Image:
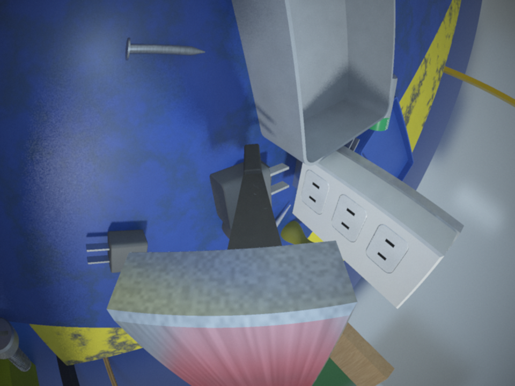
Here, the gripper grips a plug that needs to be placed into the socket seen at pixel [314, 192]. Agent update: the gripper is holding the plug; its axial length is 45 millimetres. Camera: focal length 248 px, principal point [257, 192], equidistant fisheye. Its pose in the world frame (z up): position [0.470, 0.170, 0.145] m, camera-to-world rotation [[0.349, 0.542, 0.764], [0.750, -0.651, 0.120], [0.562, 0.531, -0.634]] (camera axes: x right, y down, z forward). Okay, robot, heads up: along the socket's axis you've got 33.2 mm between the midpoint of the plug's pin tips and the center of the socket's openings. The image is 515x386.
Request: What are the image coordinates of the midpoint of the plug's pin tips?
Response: [286, 174]
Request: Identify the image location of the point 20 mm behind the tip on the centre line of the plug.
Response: [258, 186]
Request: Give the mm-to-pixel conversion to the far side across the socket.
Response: 0.9
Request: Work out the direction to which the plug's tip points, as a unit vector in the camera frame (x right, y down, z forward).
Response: [0.83, -0.36, 0.42]
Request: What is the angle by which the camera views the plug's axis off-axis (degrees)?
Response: 57
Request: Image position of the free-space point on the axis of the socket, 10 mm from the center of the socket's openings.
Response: [304, 196]
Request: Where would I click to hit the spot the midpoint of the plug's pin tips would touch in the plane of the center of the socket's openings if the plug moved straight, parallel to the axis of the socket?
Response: [322, 162]
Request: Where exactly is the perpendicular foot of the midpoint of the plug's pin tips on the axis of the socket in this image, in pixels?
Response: [279, 206]
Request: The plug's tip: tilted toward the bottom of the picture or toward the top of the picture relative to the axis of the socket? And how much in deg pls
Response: 3° up
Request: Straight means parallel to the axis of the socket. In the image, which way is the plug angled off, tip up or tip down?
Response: Tip up
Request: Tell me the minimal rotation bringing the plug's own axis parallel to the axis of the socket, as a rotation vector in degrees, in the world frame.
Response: [0, 0, -5]
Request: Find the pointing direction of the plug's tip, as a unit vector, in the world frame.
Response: [0.42, 0.91, 0.01]
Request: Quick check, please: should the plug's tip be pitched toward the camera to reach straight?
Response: No
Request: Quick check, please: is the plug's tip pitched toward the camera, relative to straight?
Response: Yes
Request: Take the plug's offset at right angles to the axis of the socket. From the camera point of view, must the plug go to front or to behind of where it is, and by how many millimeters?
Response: To behind, 19.5 mm
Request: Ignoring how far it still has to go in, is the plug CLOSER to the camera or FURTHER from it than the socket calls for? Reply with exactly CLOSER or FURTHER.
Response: CLOSER
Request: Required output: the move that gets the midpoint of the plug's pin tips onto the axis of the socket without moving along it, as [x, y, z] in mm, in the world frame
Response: [22.8, -13.1, -1.0]
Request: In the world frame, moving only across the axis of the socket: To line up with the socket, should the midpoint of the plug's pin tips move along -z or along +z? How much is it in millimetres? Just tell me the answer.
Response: 1.0 mm -z
